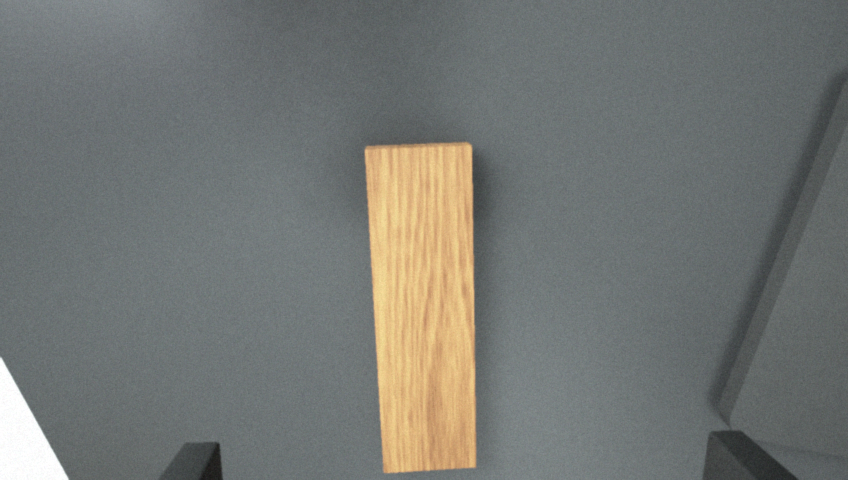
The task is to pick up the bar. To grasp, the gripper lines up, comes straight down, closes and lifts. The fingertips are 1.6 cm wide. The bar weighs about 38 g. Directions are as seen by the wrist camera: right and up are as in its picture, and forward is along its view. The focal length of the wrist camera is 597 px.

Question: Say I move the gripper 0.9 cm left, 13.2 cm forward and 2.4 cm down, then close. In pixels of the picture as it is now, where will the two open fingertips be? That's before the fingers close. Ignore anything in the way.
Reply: (311, 409) and (531, 404)

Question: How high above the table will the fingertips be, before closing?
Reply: 0.7 cm

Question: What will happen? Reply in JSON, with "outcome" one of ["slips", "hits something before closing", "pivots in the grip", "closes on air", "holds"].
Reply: {"outcome": "holds"}

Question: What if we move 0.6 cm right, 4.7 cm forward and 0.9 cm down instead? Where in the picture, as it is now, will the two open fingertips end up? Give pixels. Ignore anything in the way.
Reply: (306, 444) and (643, 436)

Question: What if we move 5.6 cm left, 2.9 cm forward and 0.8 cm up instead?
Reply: (22, 394) and (411, 388)

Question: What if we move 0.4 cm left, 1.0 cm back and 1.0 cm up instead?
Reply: (178, 447) and (705, 435)

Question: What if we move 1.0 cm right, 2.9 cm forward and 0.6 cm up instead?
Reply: (309, 404) and (690, 397)
